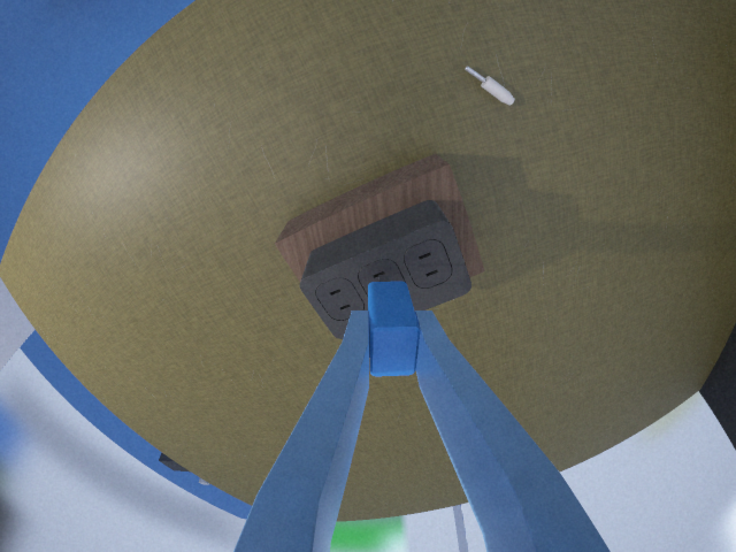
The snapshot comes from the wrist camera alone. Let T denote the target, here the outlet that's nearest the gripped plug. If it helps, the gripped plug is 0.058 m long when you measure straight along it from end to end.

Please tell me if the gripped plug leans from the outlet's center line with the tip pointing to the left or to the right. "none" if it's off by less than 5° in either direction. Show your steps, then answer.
Tip at (384, 286)
50 mm back along its center line: (392, 343)
If it were straight, that would be at (390, 351)
The difference has a component of 3.2 px to the right
At about 2.39 px/mm, that's 3.2 / 2.39 = 1.3 mm
Its tail end leans asin(1.3 / 50) = 1° that way, so its tip points to the left
Answer: none

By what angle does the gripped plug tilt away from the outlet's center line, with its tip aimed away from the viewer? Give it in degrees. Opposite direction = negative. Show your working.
If it were straight, the gripped plug would be seen about 34° from end-on
It's seen about 28° from end-on
Its tail end leans 34 - 28 = 6° toward the viewer, so its tip points away from the viewer
Answer: 6

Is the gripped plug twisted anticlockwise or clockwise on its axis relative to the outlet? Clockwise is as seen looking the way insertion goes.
Clockwise

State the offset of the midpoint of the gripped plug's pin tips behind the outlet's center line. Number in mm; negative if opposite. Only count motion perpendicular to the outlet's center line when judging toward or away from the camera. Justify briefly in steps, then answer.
Tip at (384, 286), outlet at (383, 283)
Gap along the axis ≈ 13.3 mm
Pushed straight in, it lands at (383, 273)
Its miss has a component of 9.5 px toward the viewer
Scale that way ≈ 1.42 px/mm
Offset = 9.5 / 1.42 = 6.7 mm
Answer: -6.7
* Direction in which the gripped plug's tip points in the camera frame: [-0.03, -0.44, 0.90]
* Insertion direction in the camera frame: [-0.01, -0.52, 0.85]
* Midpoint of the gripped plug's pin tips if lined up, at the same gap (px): (384, 296)
